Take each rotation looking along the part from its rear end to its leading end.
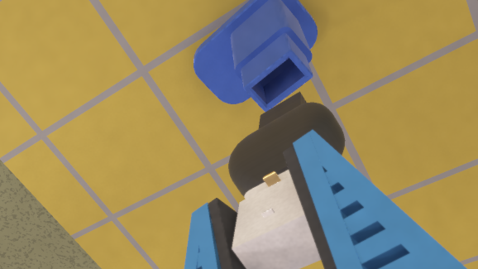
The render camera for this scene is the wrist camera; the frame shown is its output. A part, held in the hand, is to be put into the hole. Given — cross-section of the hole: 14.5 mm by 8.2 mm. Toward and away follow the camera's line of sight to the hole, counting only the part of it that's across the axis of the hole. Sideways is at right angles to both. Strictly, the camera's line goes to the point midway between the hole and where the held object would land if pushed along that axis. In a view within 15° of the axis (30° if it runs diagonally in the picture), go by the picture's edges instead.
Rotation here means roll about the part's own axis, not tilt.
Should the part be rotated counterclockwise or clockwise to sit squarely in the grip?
counterclockwise
